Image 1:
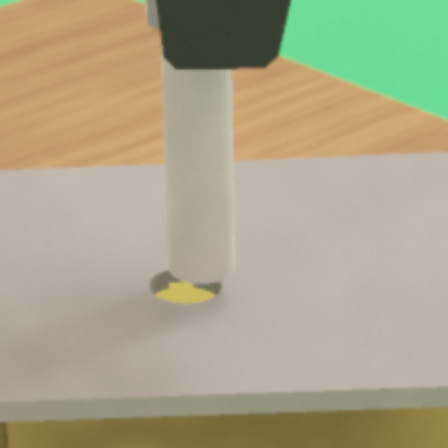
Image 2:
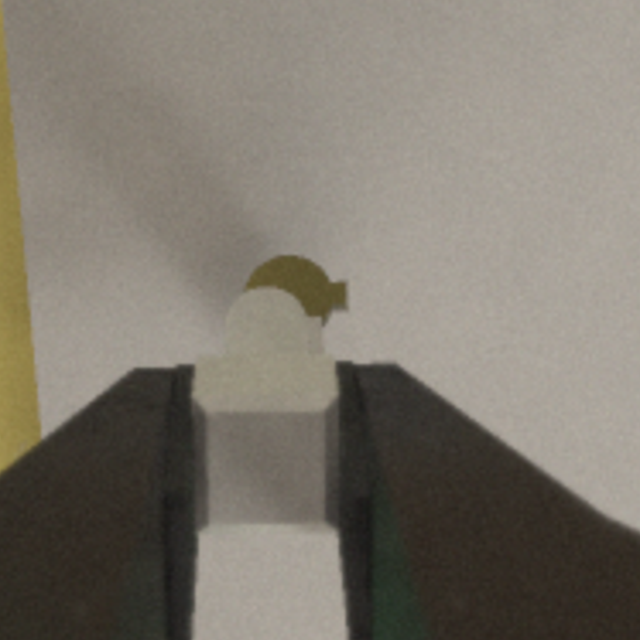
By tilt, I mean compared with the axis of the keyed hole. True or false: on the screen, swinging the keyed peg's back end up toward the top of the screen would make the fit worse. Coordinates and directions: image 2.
True
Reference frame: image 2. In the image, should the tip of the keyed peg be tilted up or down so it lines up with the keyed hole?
up
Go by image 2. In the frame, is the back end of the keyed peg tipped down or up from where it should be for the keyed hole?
up
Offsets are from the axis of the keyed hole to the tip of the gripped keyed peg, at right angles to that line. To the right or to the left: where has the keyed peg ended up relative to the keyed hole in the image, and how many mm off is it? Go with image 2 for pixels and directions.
To the left, 2.0 mm
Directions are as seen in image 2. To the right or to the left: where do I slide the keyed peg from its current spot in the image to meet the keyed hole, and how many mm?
To the right, 2.0 mm
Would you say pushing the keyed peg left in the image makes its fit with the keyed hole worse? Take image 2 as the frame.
Yes
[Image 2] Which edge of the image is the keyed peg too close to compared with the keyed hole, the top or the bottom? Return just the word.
bottom
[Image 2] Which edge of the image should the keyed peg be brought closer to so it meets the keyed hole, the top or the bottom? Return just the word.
top
